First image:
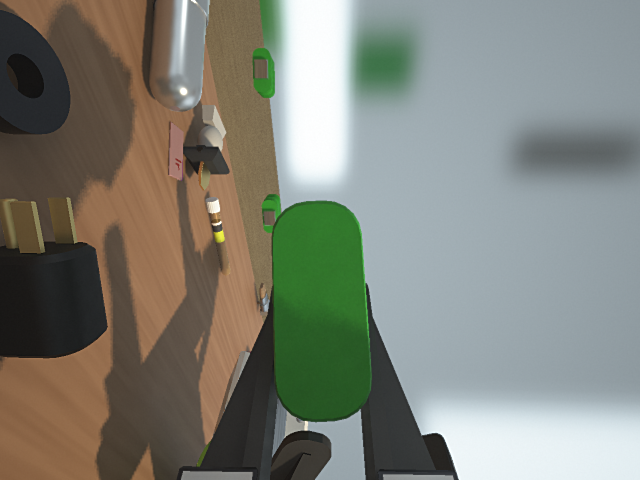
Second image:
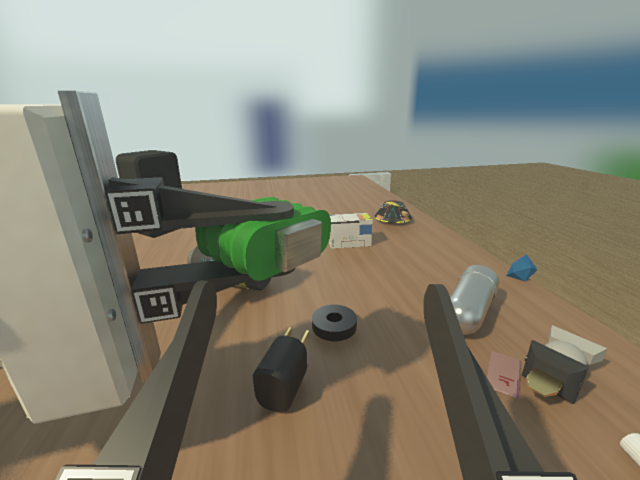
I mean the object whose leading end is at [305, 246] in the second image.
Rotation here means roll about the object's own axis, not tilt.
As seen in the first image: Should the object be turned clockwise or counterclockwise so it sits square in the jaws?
clockwise
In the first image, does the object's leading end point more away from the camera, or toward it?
away
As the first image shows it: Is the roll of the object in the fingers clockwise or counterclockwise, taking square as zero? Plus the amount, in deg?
counterclockwise, 3.5°
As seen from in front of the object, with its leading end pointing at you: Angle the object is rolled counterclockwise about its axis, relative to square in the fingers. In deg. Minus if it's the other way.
-3.5
